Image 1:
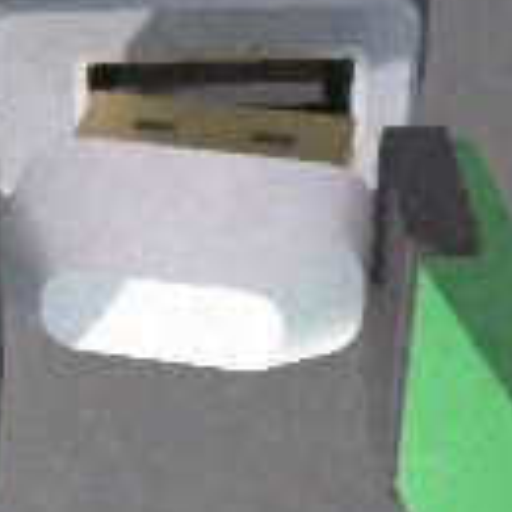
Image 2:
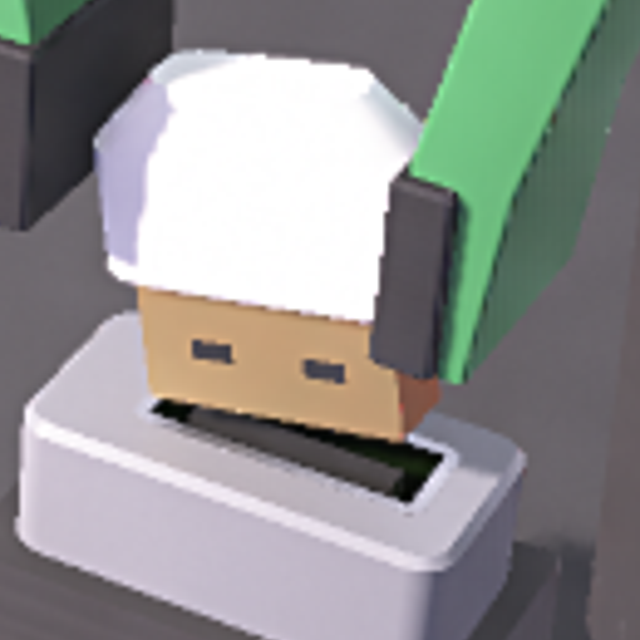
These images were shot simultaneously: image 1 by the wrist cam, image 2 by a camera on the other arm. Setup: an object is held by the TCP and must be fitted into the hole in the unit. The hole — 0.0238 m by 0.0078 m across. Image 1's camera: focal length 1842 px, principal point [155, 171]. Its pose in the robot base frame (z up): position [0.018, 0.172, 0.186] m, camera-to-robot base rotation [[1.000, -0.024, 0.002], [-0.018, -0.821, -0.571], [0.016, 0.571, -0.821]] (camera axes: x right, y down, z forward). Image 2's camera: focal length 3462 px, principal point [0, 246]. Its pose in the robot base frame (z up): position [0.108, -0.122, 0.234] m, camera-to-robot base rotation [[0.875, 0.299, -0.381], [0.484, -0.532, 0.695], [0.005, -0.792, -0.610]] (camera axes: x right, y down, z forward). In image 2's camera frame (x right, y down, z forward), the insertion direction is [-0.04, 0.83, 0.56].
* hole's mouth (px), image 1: [220, 99]
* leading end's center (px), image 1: [223, 138]
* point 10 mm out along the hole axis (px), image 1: [225, 155]
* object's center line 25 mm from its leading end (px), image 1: [170, 290]
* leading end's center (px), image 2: [293, 399]
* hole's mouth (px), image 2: [296, 434]
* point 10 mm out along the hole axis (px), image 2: [307, 336]
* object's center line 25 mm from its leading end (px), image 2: [265, 126]
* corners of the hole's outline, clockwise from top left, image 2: [189, 366], [446, 456], [409, 505], [148, 412]
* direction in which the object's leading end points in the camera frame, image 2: [0.13, 0.88, 0.45]
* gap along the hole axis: 4.5 mm
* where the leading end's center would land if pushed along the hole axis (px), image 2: [289, 443]
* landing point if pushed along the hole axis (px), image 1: [220, 114]
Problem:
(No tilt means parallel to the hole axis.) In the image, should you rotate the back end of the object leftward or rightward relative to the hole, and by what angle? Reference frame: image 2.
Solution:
Rightward, 10°
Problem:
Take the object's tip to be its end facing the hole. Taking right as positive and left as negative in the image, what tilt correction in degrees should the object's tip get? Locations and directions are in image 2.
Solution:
-10°
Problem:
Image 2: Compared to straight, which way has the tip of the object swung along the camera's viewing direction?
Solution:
Toward the camera
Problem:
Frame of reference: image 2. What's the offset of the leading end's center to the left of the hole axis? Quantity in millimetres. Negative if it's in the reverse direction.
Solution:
+0.5
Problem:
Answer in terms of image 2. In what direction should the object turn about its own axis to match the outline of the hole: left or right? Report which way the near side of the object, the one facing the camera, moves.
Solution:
right
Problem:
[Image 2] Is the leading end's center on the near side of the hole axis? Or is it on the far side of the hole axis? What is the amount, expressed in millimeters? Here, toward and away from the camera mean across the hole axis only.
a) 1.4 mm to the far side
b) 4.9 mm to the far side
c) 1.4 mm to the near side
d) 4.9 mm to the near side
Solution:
c
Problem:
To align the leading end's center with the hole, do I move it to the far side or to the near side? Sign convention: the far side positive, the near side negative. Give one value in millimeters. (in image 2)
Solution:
+1.4
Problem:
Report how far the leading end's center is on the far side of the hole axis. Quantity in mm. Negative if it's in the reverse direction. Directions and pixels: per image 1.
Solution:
+1.5
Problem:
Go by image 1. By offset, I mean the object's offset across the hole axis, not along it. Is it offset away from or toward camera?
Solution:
Away
